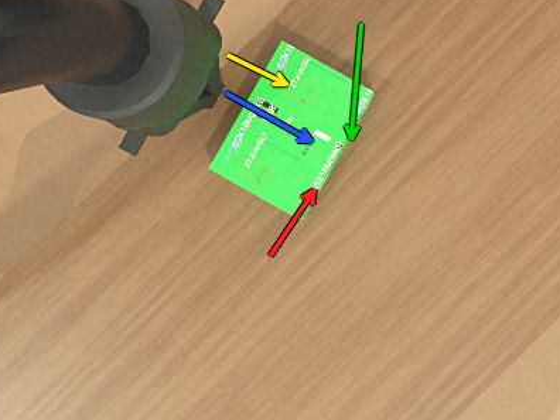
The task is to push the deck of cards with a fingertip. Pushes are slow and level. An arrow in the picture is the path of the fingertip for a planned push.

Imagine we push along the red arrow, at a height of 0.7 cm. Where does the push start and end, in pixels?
From (271, 254) to (313, 190)

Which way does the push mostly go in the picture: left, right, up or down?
up

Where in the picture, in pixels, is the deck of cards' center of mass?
(292, 130)

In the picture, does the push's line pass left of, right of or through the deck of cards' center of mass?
Right of it

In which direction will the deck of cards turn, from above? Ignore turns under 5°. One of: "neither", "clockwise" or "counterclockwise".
counterclockwise
